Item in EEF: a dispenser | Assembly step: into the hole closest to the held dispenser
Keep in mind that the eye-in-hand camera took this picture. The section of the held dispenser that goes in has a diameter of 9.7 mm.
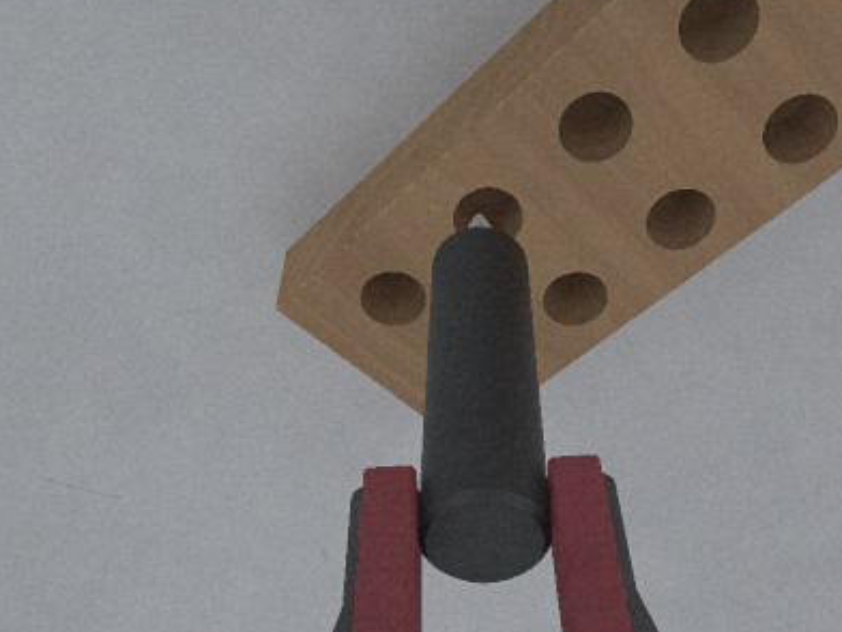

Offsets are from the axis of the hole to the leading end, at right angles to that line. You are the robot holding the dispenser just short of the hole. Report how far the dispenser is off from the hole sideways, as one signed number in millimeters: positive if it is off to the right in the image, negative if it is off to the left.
-2 mm

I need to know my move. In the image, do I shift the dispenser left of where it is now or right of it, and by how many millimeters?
Right of it, 2 mm

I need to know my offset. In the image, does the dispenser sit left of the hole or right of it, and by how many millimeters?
Left of it, 2 mm

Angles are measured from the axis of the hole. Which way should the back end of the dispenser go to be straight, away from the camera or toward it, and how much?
Away from the camera, 3 degrees.

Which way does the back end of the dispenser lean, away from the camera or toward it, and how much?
Toward the camera, 3 degrees.

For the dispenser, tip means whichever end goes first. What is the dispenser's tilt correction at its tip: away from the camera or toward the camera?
The tip needs 3° toward the camera.

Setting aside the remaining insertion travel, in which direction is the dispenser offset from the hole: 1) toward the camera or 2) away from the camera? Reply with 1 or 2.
1

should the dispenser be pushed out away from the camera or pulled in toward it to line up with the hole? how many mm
pushed out away from the camera, 2 mm

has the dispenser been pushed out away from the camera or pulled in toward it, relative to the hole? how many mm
pulled in toward the camera, 2 mm

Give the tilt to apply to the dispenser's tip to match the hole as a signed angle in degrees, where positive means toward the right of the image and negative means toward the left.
-2°

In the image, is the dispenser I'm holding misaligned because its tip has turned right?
Yes
